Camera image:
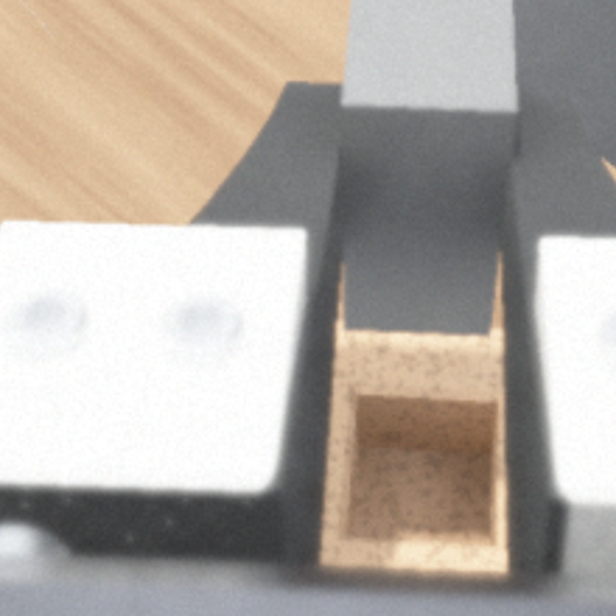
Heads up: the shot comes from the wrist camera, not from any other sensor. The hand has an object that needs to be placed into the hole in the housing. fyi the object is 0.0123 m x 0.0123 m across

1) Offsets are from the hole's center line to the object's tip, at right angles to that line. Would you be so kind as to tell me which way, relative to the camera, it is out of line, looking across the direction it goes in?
Away from the camera
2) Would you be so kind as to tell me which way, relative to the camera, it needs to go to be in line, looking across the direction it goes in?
Toward the camera
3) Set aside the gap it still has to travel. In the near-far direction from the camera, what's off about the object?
It's too far from the camera.
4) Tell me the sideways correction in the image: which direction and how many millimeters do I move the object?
Right, 1.3 mm
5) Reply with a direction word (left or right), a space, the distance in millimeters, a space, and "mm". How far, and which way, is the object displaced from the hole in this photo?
left 1.3 mm
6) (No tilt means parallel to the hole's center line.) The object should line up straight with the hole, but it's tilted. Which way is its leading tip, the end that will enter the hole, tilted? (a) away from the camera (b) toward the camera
b
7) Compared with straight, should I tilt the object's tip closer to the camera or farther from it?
Farther from the camera.
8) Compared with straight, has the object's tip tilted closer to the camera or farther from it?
Closer to the camera.
